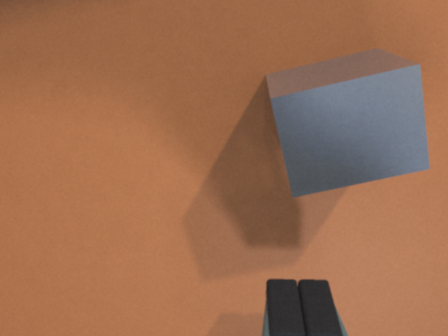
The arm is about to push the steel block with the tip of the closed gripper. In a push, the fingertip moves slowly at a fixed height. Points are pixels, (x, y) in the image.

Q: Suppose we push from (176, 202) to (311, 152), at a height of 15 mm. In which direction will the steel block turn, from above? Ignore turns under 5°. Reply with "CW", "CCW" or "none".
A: CCW
